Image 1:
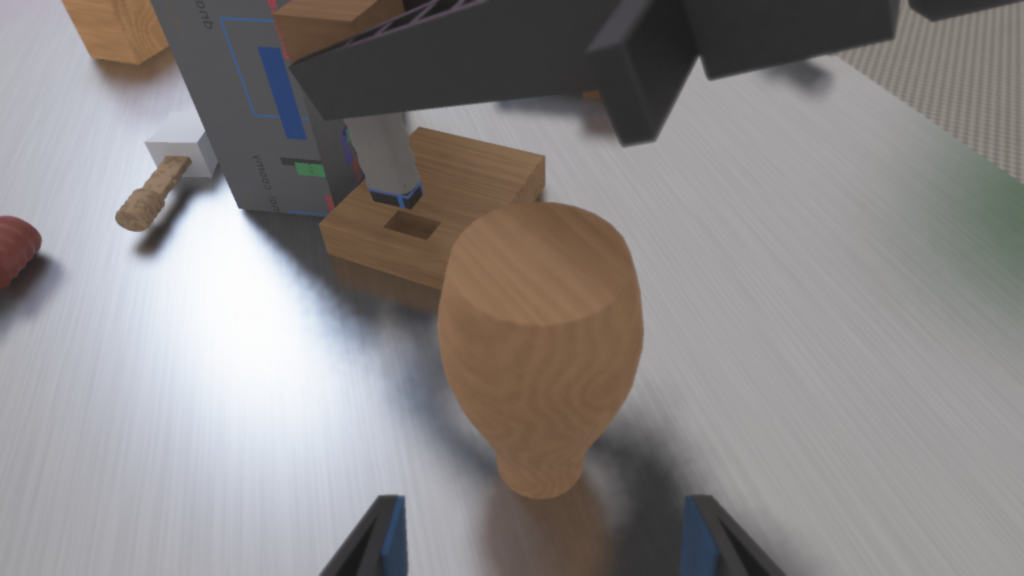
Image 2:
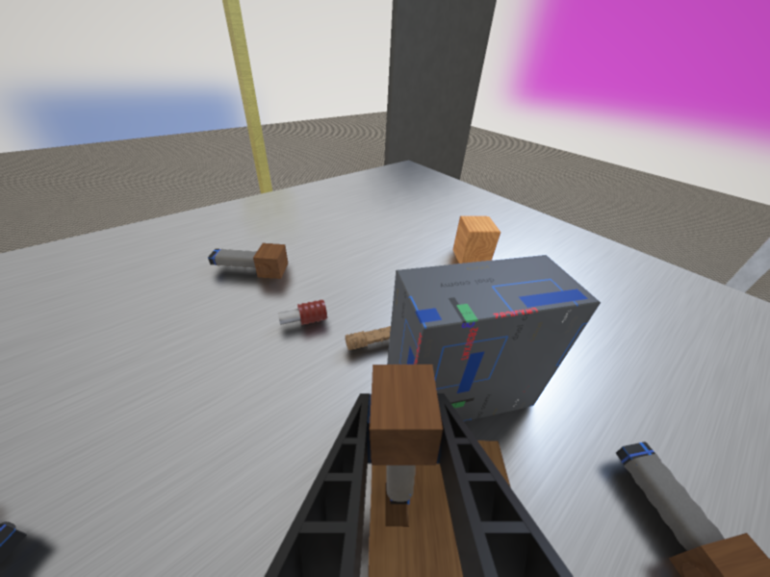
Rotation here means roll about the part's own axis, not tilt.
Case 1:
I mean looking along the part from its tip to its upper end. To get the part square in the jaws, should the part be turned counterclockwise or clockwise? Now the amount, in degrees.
0 degrees
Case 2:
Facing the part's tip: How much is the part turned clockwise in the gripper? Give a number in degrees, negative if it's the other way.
0
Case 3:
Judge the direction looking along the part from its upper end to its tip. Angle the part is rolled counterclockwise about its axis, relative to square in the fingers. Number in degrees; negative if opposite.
0
